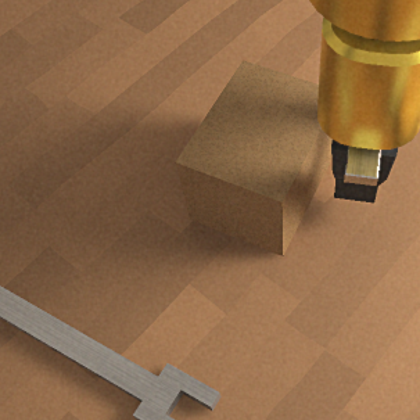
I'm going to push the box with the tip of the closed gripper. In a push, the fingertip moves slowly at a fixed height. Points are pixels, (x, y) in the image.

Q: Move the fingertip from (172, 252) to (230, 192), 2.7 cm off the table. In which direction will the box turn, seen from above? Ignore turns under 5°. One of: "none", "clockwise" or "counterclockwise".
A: none
